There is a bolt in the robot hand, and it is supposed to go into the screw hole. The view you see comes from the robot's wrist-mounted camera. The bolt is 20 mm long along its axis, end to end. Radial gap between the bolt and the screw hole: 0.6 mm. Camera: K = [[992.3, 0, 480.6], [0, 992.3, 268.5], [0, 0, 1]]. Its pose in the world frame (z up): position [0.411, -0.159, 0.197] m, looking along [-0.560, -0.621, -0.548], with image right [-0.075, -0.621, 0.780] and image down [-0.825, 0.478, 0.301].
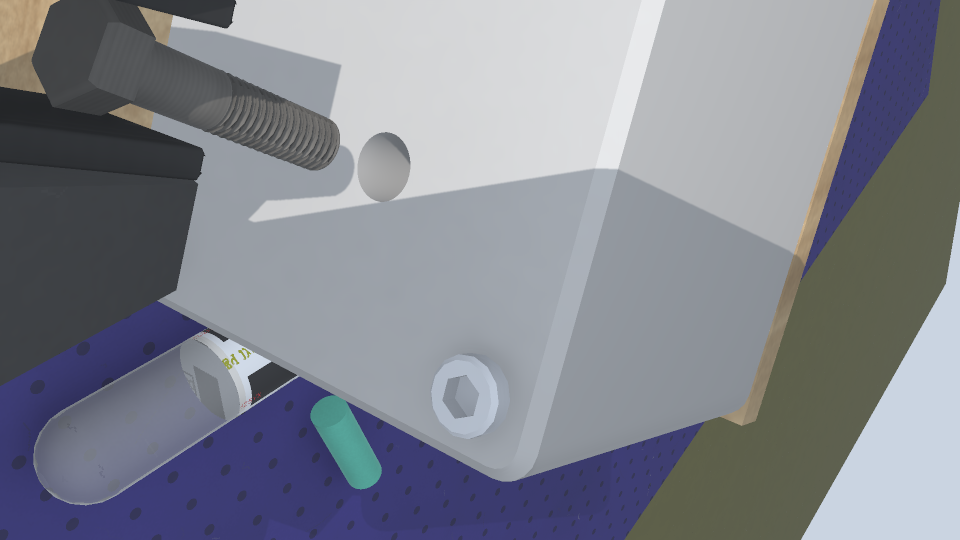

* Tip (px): [319, 144]
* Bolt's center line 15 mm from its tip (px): [150, 75]
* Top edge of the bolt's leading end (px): [326, 117]
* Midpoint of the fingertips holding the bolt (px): [145, 66]
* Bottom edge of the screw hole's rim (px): [378, 201]
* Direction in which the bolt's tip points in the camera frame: [0.52, 0.16, 0.84]
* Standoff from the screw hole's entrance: 6.3 mm
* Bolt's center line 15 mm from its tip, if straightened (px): [137, 117]
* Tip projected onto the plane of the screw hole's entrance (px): [378, 153]
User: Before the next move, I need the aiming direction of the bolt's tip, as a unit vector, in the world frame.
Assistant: [-0.64, -0.77, -0.01]
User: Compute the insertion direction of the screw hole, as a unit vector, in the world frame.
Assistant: [-0.50, -0.86, 0.00]
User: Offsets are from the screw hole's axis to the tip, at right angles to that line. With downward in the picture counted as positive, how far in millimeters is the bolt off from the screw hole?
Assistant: -1.0 mm
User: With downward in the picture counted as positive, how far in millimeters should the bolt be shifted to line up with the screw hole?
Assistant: +1.0 mm
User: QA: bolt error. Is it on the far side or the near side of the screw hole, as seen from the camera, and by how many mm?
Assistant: Far side, 0.7 mm
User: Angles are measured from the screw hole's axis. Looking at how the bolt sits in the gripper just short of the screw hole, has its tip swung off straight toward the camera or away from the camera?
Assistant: Its tip has swung 2° away from the camera.
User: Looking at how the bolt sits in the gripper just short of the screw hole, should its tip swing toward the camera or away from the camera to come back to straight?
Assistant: Its tip should swing 2° toward the camera.
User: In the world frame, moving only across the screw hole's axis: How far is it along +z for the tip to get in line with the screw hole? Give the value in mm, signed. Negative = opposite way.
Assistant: 0.8
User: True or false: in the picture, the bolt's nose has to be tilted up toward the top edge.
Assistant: True
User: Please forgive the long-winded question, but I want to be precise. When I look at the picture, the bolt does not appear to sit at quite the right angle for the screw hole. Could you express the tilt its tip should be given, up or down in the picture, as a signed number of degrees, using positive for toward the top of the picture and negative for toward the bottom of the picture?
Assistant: +10°
